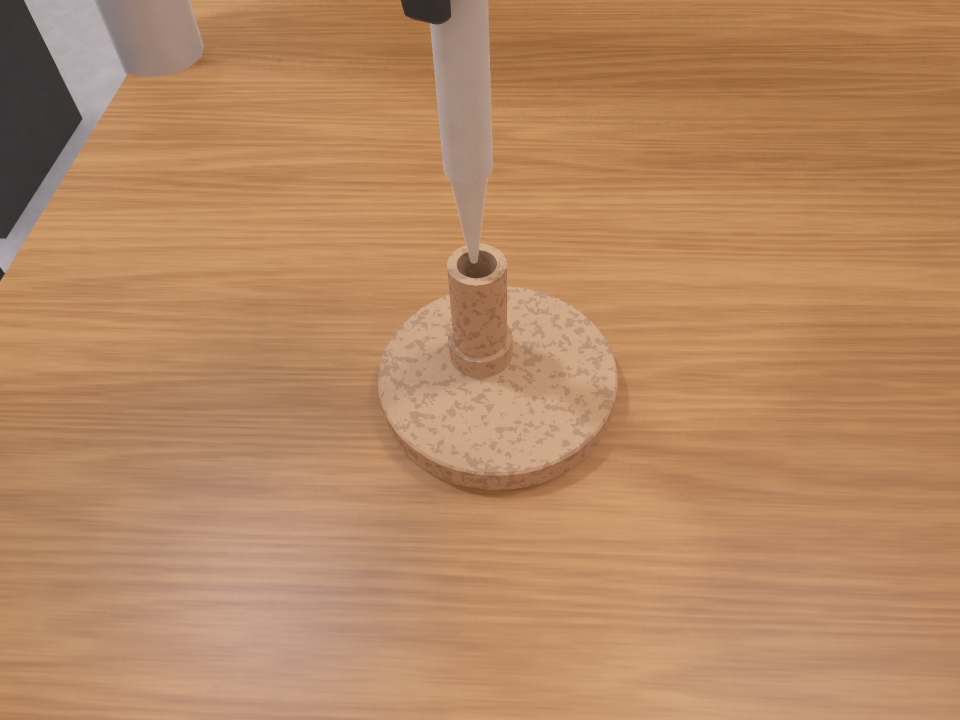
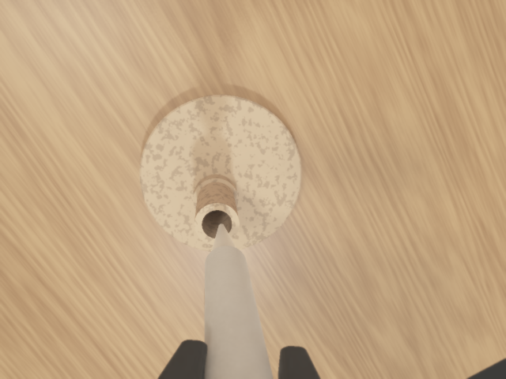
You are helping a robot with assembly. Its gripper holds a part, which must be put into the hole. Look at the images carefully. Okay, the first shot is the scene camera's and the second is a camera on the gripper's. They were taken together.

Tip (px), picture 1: (473, 260)
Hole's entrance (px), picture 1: (476, 263)
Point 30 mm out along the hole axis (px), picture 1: (473, 191)
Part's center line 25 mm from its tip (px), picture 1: (470, 200)
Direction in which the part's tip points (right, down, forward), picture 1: [0.04, 0.62, 0.78]
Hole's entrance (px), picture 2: (217, 224)
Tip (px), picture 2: (221, 226)
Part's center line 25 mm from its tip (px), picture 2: (224, 250)
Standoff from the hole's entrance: 3.0 mm
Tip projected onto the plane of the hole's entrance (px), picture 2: (221, 224)
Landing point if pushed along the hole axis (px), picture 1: (474, 267)
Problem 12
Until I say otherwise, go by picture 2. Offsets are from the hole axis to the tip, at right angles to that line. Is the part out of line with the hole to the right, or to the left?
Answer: right
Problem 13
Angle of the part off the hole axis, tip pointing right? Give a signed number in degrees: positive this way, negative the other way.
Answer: -1
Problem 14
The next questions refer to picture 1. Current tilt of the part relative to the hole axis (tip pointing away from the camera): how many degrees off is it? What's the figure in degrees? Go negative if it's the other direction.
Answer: +1
